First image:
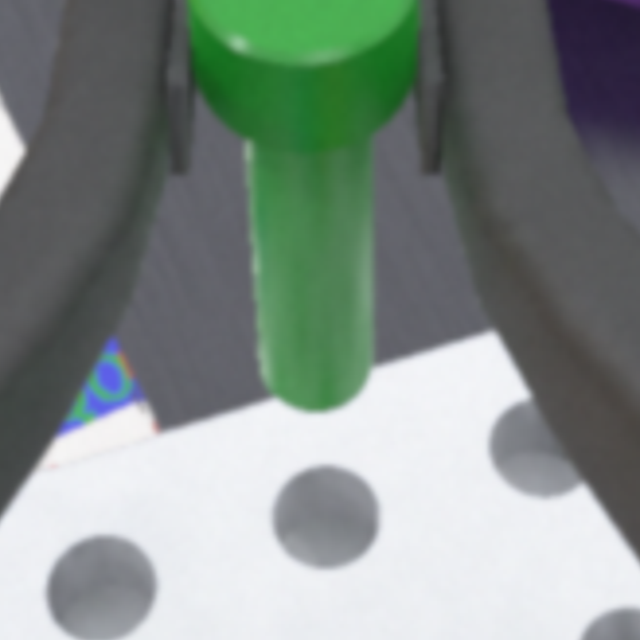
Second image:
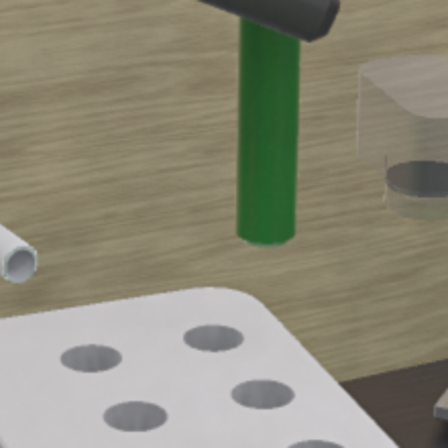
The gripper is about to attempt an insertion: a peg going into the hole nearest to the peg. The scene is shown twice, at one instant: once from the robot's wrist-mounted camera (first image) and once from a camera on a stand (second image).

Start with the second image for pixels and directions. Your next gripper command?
It's lined up and straight, so slide it straight in.
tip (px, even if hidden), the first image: (317, 368)
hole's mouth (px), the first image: (326, 516)
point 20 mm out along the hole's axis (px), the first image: (322, 398)
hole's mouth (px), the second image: (262, 394)
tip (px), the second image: (265, 238)
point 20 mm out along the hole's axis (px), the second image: (264, 268)
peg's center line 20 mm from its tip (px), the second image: (268, 104)
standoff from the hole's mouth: 24.5 mm
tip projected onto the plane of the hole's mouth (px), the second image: (262, 393)
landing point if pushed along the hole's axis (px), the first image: (322, 516)

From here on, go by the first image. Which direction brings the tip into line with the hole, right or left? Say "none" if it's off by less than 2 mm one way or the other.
none
